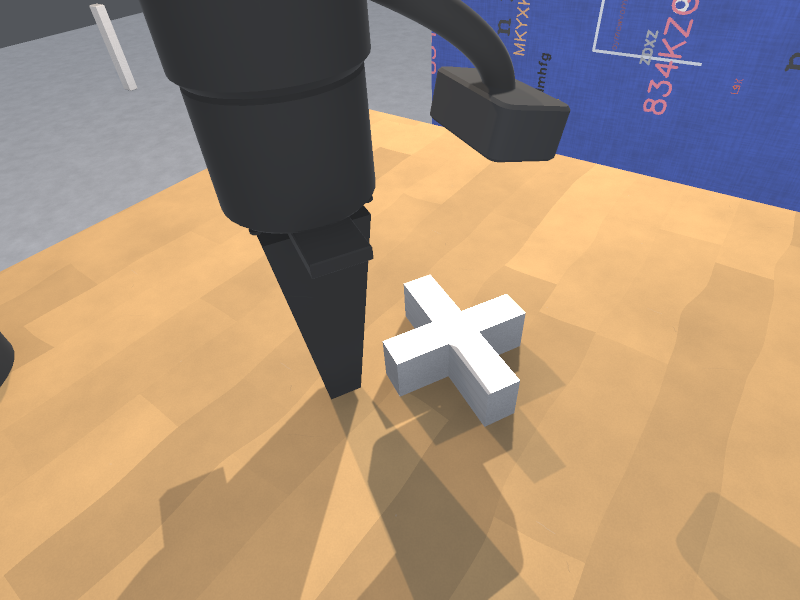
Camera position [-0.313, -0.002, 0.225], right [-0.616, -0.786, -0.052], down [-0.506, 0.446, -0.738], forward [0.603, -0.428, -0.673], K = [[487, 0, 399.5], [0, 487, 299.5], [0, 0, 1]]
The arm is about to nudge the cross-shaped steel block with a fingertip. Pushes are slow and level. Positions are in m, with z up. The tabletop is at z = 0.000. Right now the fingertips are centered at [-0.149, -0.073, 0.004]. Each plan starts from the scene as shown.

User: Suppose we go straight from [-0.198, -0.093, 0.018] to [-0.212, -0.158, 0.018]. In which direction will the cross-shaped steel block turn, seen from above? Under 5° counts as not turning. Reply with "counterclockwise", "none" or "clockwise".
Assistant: counterclockwise

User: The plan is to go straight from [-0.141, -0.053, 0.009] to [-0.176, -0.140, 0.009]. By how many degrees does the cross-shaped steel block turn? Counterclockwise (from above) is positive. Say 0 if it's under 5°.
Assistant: 0

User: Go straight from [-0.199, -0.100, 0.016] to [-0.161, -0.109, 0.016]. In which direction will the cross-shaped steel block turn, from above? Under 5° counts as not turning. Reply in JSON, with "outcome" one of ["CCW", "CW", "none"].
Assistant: {"outcome": "CW"}
